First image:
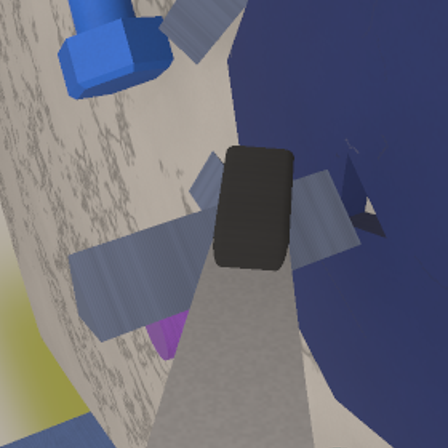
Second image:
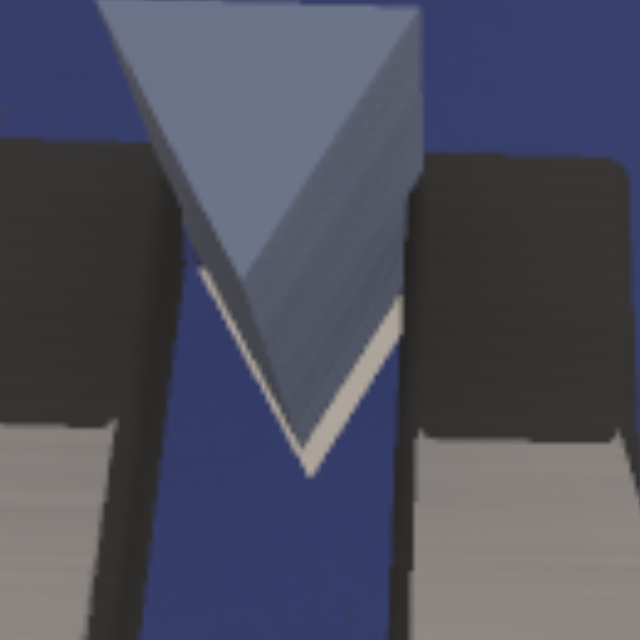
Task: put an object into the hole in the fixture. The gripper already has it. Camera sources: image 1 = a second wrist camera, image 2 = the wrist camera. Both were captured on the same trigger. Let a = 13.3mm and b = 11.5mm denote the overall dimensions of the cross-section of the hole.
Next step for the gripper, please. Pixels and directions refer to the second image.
It's lined up and straight, so push it straight in.
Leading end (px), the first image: [335, 214]
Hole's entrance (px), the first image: [356, 204]
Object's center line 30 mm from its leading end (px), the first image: [137, 284]
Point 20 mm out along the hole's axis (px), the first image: [230, 248]
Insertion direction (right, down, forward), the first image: [0.80, -0.29, 0.53]
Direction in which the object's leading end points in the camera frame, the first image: [0.80, -0.29, 0.53]
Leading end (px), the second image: [306, 315]
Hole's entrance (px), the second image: [315, 326]
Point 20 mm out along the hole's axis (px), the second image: [293, 231]
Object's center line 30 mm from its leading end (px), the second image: [265, 151]
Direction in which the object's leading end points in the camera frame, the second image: [-0.13, 0.27, 0.95]
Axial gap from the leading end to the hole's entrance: 3.6 mm
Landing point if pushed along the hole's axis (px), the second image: [310, 330]
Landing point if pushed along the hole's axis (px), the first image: [357, 206]
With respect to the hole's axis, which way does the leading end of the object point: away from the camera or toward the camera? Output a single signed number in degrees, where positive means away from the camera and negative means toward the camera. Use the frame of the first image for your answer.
0
